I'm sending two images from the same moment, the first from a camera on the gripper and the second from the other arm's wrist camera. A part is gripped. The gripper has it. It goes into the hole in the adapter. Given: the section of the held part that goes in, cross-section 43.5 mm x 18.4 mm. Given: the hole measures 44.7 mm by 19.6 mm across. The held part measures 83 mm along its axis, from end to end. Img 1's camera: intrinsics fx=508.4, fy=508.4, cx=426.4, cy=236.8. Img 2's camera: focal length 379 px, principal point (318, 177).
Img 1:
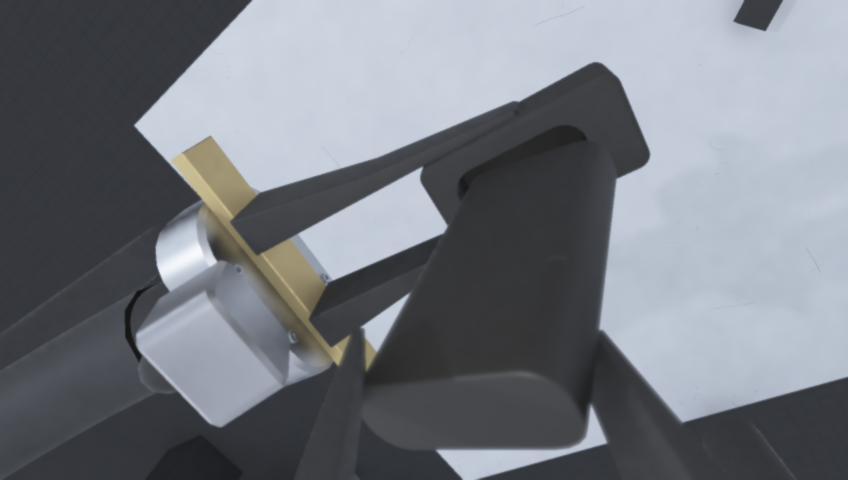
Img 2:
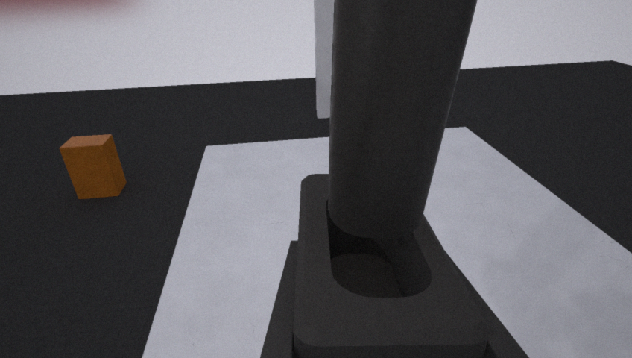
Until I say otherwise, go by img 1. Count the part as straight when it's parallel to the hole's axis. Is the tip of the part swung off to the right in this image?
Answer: Yes.
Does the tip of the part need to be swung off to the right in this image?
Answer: No.
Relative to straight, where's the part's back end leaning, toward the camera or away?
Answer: It's leaning away from the camera.
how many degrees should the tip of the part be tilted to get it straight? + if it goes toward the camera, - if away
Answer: -5°
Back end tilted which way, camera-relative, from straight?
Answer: Away from the camera.
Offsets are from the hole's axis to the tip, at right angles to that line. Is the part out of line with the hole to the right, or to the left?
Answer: right
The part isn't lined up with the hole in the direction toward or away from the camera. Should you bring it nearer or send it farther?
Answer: Farther
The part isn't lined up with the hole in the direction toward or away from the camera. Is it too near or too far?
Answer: Too near
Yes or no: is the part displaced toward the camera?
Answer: Yes
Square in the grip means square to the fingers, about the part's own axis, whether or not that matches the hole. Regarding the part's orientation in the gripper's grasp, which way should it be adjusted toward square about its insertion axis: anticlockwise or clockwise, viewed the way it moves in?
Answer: Clockwise
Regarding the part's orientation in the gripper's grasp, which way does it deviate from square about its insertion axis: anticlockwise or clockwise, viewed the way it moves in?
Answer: Anticlockwise
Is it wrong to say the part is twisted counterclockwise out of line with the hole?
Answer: Yes
